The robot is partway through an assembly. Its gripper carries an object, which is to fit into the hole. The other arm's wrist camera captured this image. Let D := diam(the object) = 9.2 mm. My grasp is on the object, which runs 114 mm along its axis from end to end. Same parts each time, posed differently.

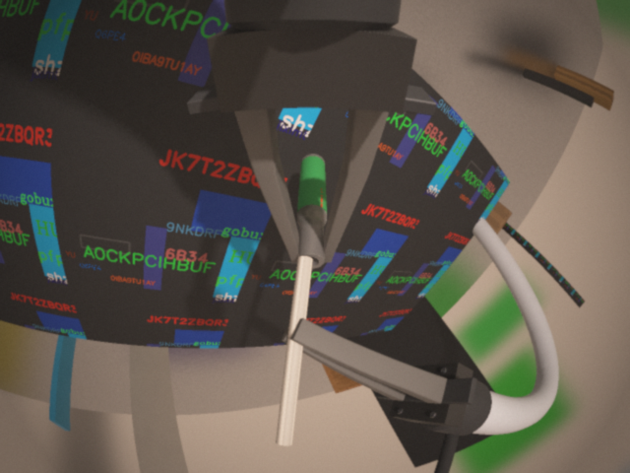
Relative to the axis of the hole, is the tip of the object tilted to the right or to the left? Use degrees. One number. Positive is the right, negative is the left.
5
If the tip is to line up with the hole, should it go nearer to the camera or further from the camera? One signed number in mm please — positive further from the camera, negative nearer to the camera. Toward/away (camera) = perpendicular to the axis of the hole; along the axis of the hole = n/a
4.4

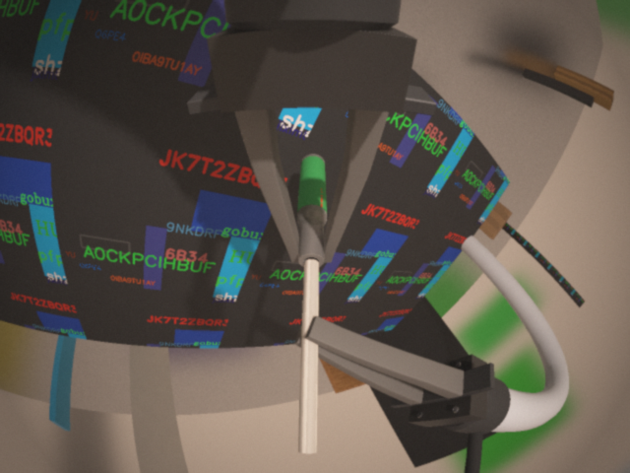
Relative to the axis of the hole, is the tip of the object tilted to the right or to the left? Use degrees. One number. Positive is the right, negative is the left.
0
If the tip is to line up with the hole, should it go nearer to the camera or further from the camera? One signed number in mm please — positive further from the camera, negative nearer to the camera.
0.3

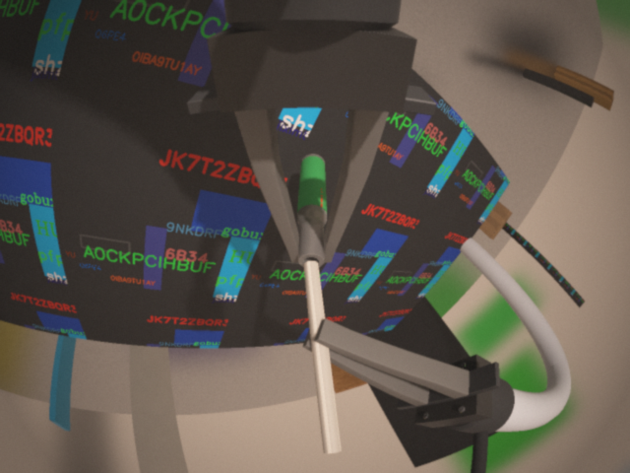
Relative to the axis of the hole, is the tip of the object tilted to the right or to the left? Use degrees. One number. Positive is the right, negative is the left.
-6
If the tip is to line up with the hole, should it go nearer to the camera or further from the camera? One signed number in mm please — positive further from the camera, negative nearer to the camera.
0.6

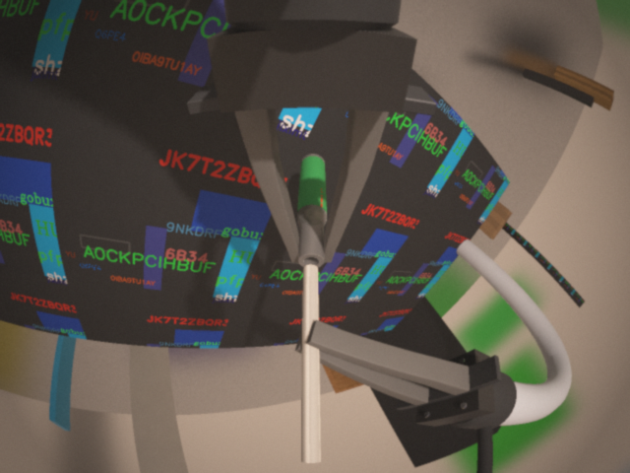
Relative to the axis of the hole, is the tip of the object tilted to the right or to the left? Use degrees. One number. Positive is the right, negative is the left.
-1
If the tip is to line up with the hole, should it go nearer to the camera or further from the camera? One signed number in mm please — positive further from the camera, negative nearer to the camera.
0.1

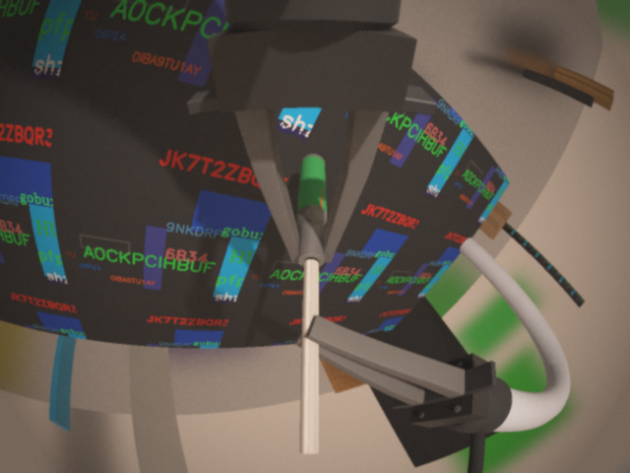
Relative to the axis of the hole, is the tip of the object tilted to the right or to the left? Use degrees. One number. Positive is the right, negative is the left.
0
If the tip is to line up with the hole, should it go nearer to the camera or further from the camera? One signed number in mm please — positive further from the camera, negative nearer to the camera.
0.0

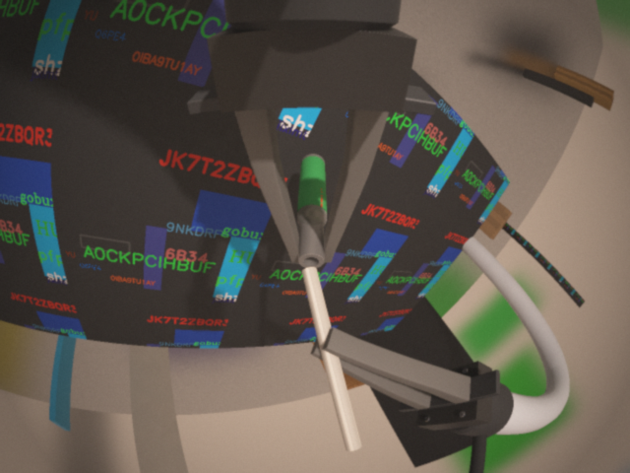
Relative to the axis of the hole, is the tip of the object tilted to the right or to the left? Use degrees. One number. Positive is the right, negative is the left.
-13
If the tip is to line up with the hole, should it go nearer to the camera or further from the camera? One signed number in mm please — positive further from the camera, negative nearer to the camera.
0.7

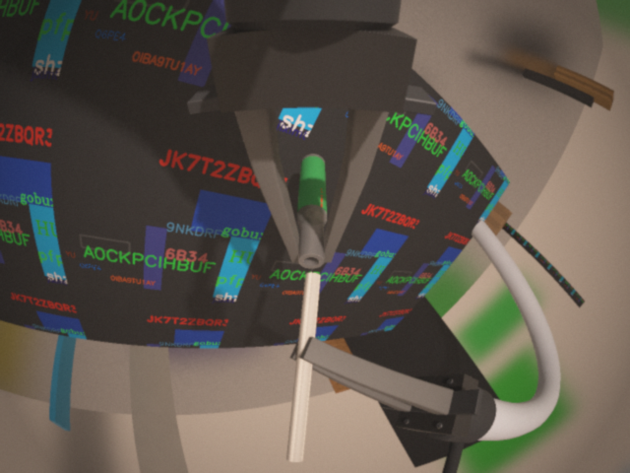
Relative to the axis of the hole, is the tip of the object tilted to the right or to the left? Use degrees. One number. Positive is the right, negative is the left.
5
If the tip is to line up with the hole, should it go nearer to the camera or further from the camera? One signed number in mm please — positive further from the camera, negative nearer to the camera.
0.9

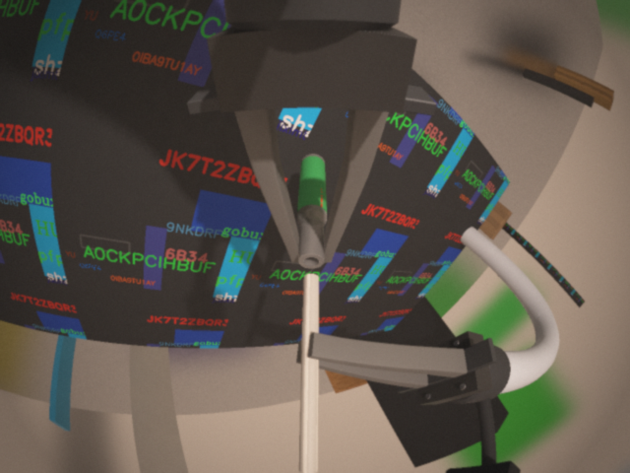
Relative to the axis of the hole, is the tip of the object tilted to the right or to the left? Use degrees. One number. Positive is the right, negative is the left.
0
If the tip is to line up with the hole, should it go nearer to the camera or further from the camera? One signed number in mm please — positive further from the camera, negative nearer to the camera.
-0.1
